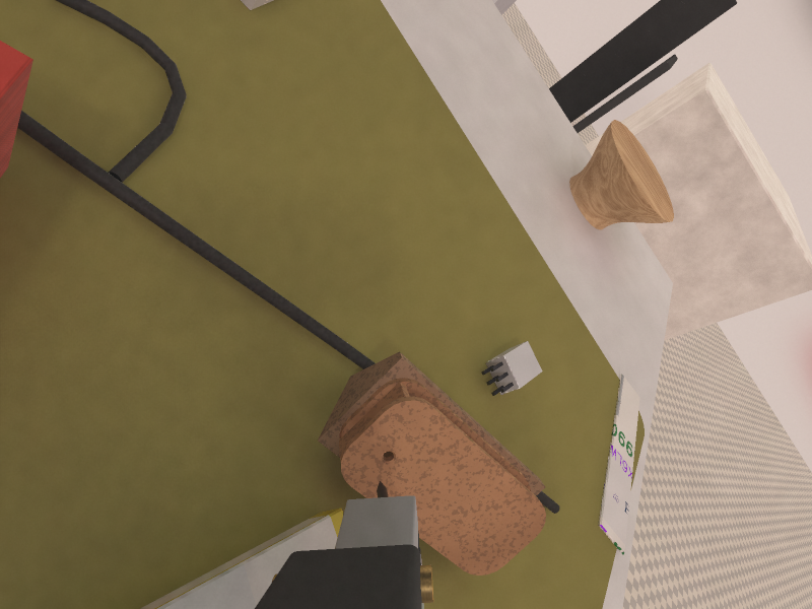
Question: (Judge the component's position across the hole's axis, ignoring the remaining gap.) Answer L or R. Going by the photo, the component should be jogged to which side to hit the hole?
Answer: R

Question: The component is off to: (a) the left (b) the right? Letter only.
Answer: a

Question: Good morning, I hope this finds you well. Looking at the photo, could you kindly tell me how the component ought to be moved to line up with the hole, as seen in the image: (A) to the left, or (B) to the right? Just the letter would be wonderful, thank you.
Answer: B

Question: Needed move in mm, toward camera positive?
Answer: -0.8 mm
